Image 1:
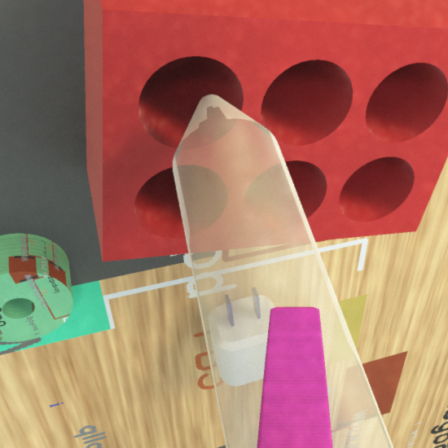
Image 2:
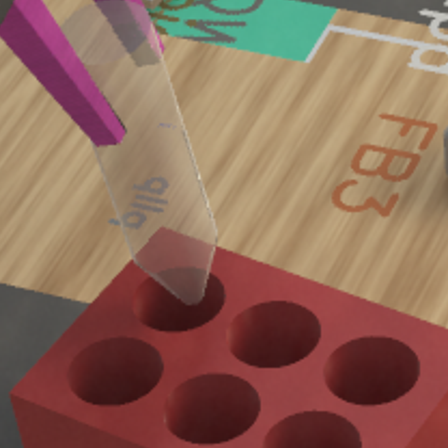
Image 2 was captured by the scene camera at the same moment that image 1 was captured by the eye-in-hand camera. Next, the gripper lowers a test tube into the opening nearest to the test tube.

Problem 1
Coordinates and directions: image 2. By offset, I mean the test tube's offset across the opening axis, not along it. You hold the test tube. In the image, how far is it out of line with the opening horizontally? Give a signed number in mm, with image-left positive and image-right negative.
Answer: -4.1 mm

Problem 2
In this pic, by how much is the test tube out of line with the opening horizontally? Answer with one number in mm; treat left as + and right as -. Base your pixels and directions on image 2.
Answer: -4.1 mm

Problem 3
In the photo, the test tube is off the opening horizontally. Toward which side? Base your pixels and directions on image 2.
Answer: The right side

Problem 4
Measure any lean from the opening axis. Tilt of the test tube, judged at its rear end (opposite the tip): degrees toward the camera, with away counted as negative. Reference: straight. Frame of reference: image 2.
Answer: 1.7°

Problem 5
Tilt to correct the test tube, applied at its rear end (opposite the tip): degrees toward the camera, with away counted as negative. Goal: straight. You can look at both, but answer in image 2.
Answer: -1.7°

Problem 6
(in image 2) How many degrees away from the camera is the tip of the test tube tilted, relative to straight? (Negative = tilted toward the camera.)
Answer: 1.7°

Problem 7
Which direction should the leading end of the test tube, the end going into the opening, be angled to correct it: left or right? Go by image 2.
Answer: left

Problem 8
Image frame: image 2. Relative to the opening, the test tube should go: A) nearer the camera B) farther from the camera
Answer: B
